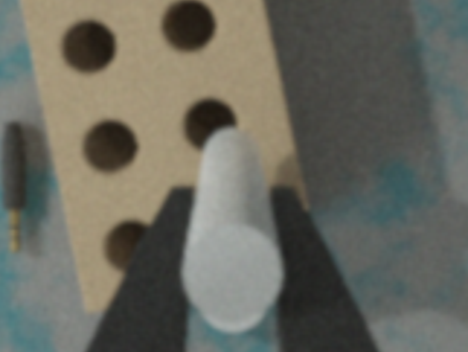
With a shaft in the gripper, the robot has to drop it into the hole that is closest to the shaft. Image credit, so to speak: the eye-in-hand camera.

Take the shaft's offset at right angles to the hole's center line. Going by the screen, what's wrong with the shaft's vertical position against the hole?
It's low

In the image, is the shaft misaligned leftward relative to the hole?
No
